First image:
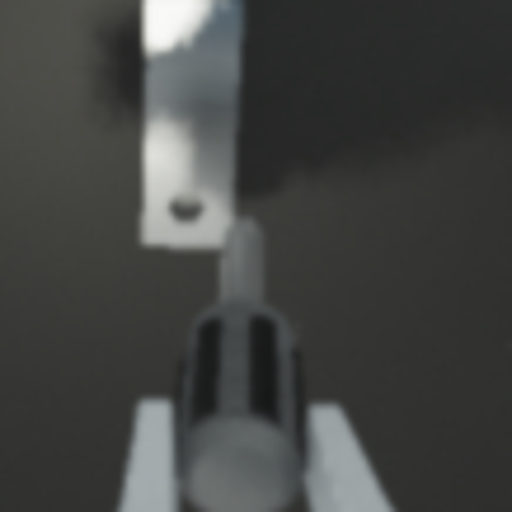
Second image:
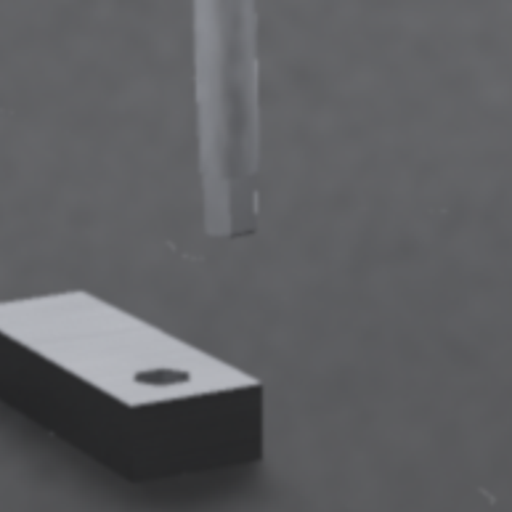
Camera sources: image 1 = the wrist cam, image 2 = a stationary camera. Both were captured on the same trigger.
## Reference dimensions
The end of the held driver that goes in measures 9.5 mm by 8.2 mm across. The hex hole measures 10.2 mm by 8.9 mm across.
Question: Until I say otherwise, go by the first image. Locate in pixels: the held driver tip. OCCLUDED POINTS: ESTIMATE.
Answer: [243, 232]

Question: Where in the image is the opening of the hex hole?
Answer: [186, 207]

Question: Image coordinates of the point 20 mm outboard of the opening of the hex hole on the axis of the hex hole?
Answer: [186, 234]

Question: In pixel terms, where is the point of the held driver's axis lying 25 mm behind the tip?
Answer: [242, 278]

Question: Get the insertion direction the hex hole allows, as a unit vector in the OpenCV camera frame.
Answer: [0.11, -0.39, 0.91]

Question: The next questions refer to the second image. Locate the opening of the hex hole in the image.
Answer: [161, 377]

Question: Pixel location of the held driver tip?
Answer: [231, 229]

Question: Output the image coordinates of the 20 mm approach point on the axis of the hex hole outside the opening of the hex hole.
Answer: [159, 256]

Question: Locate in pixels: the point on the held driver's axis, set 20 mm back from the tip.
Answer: [227, 108]

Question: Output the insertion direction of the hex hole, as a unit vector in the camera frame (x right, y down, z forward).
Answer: [0.05, 0.95, 0.30]

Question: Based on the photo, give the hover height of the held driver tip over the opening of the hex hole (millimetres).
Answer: 22.1

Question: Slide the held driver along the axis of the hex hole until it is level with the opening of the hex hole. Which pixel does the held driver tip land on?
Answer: [232, 361]

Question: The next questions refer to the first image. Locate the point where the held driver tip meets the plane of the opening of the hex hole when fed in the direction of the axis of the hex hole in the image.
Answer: [238, 202]

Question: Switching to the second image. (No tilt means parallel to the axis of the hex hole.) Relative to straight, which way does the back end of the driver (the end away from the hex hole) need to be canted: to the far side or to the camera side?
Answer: Far side

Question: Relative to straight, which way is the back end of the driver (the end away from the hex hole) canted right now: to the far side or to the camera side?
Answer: Camera side

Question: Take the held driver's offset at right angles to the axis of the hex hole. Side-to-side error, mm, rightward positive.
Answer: 11.4 mm

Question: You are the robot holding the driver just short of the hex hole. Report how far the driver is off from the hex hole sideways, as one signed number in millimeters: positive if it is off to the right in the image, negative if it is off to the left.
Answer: +11.4 mm

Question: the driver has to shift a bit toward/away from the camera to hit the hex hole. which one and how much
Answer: toward, 7.9 mm

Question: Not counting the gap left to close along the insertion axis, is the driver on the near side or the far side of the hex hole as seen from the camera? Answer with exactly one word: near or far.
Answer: far

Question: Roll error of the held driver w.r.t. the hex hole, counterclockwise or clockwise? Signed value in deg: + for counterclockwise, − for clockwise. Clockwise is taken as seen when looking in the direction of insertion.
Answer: 0

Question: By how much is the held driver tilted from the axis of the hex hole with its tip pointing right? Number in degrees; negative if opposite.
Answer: +1

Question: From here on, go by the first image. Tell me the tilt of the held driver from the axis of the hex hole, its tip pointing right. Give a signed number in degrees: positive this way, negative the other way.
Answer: +4

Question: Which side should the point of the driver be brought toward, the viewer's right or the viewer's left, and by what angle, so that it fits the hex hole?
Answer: The viewer's left, 4°
